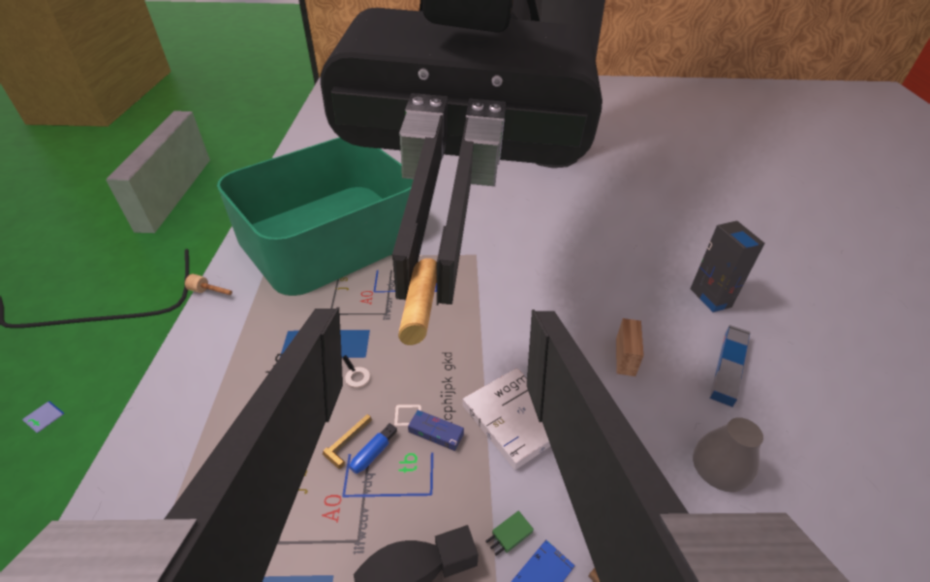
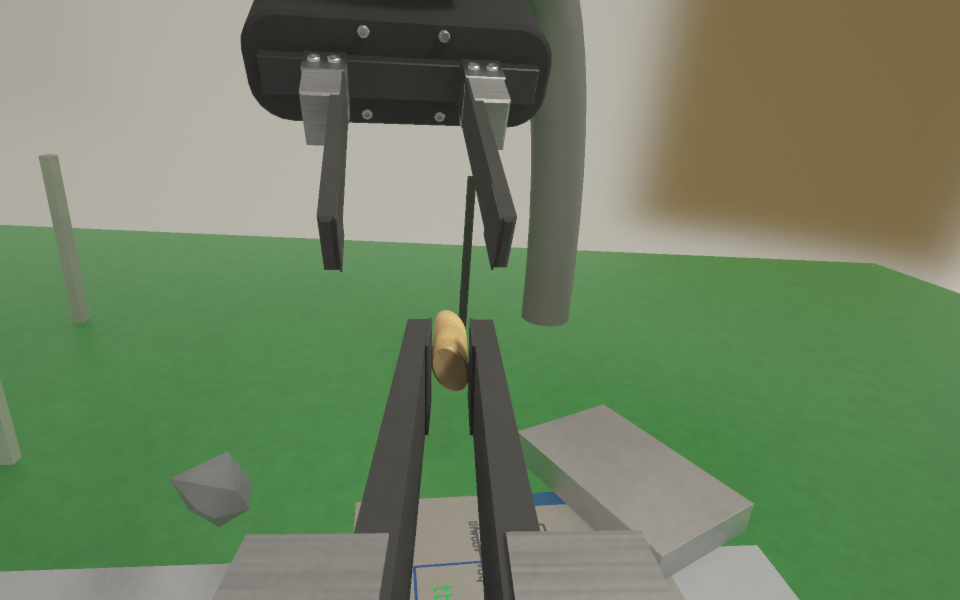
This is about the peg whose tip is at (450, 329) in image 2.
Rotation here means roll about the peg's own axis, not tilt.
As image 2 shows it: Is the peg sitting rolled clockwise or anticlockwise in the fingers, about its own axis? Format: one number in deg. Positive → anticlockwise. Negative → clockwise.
25
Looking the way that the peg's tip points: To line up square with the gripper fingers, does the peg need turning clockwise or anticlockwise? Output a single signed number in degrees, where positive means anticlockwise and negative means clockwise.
-25
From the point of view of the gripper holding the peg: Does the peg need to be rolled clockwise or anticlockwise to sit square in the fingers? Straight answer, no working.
clockwise
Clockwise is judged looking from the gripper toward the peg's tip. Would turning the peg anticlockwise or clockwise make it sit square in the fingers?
clockwise
